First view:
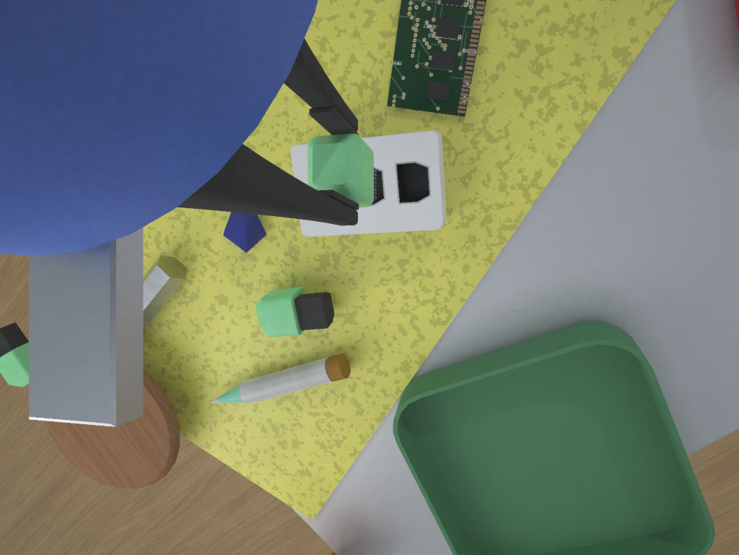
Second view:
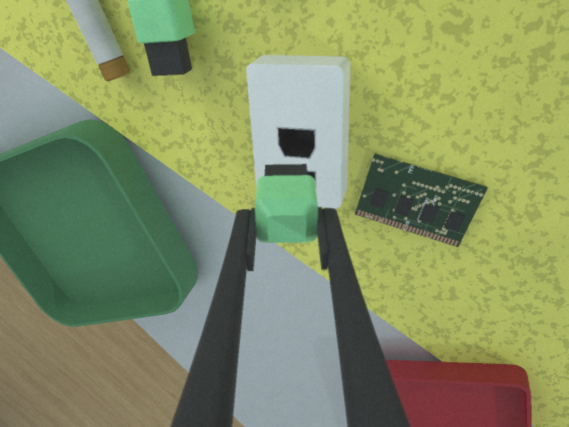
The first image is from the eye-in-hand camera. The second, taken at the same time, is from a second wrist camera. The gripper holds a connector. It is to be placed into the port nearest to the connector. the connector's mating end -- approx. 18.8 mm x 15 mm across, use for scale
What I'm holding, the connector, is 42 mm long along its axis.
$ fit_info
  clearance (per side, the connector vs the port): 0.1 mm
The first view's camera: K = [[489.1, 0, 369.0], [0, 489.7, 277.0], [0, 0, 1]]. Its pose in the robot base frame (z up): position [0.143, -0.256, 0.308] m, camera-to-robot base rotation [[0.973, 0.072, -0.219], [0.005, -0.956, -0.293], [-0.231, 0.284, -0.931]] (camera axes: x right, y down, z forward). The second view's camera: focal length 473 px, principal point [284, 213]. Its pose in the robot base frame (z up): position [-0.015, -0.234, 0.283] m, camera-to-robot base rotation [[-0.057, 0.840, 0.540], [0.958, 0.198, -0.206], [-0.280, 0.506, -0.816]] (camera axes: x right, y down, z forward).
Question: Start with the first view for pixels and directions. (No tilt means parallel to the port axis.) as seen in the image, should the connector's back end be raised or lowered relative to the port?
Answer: it should be lowered.
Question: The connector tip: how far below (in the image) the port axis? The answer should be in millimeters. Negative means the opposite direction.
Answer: -3.7
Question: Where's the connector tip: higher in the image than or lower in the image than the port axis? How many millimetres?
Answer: 3.7 mm higher
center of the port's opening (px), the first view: [368, 186]
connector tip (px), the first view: [360, 185]
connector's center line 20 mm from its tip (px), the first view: [347, 176]
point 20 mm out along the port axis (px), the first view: [358, 191]
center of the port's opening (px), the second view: [296, 143]
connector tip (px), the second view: [286, 178]
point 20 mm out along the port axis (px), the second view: [285, 159]
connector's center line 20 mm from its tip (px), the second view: [286, 200]
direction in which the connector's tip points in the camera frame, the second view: [0.00, -0.52, 0.85]
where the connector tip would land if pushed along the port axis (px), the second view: [303, 151]
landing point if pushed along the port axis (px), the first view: [375, 178]
